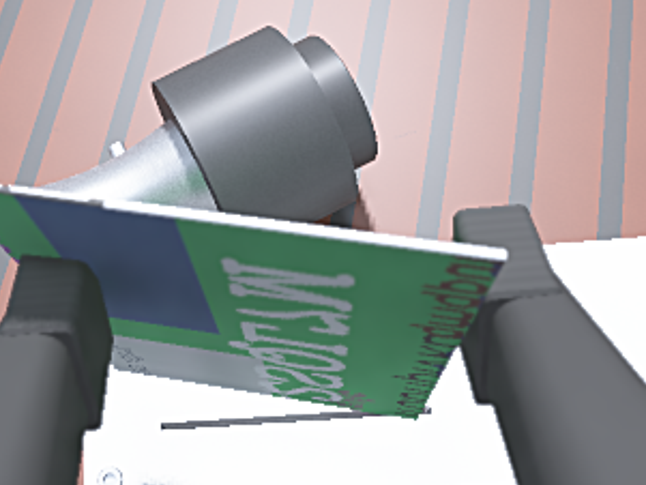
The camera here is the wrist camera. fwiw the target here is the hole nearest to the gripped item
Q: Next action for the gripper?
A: Twist the gripped item 13 degrees counterclockwise, as seen from its back end. Move the gripped item 4.9 mm right. Then slide it straight in.
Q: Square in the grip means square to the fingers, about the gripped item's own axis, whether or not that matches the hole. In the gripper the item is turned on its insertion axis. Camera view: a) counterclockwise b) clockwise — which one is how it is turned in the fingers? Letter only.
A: b
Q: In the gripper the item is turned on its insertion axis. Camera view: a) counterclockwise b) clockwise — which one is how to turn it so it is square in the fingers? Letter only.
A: a
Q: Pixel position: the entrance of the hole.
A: (294, 418)
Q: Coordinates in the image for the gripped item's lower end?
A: (262, 392)
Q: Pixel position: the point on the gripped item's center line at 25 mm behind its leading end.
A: (253, 360)
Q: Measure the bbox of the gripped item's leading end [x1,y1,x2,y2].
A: [123, 367, 409, 419]
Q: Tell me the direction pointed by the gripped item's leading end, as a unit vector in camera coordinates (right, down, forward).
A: [0.12, 0.42, 0.90]
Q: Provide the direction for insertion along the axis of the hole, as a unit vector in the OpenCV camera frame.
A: [0.12, 0.42, 0.90]
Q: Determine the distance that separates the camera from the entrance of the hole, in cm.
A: 19.7 cm
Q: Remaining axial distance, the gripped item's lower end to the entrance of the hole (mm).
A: Hard to tell when looking along the axis: roughly 14 to 35 mm. A look from the side would settle it.
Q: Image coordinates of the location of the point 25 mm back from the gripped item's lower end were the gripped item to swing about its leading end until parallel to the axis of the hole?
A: (253, 360)
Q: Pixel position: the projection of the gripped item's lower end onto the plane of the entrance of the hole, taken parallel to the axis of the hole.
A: (269, 417)
